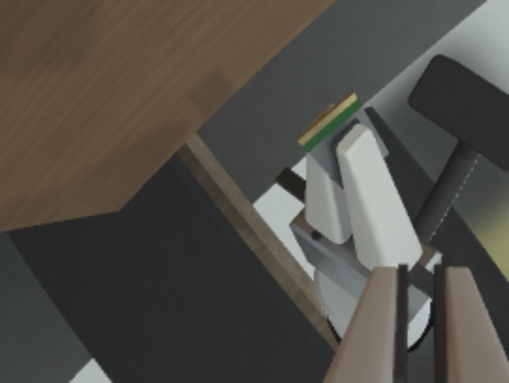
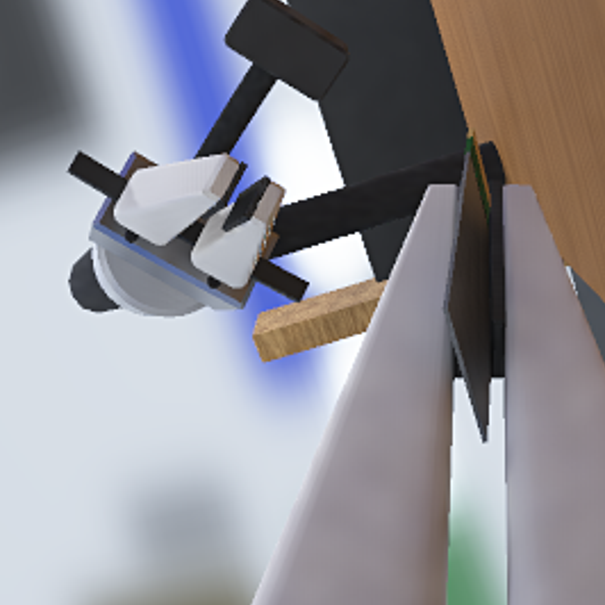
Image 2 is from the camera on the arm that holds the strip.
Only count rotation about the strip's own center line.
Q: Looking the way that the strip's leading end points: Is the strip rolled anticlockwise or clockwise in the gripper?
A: anticlockwise
